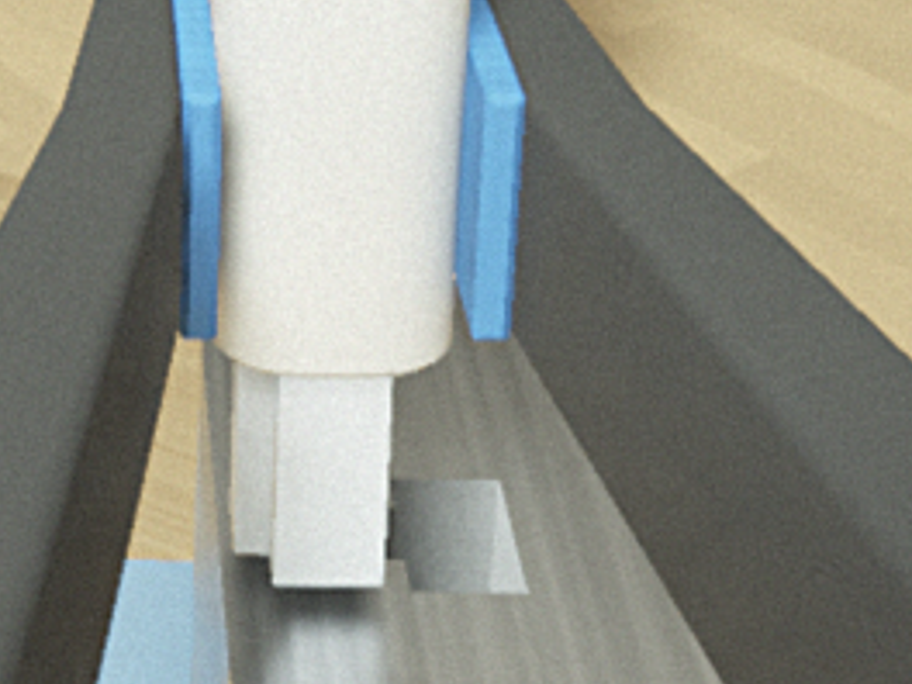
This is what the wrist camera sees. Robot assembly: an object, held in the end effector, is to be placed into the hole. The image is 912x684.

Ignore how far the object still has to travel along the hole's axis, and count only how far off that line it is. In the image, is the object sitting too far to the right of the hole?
No
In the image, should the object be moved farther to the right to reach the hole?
Yes
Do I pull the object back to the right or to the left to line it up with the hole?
right
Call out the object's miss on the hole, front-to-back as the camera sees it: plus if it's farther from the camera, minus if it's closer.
-3.2 mm
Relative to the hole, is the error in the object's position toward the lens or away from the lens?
Toward the lens
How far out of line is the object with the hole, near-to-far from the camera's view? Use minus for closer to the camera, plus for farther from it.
-3.2 mm
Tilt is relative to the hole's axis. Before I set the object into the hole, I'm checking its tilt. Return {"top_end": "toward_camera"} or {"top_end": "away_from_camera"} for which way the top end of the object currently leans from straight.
{"top_end": "away_from_camera"}
